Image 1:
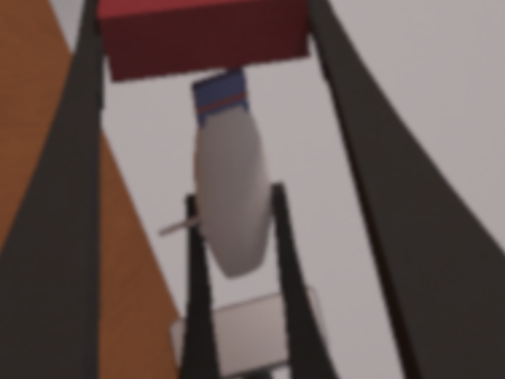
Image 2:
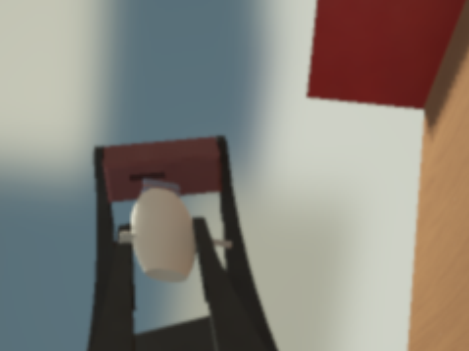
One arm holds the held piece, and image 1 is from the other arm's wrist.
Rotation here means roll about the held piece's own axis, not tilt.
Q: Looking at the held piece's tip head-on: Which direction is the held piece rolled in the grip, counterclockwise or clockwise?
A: counterclockwise

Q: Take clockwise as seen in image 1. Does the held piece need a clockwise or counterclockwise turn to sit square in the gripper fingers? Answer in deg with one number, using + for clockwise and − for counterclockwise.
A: 16

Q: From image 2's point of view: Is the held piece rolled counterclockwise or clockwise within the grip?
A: clockwise

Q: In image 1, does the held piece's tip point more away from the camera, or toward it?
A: toward
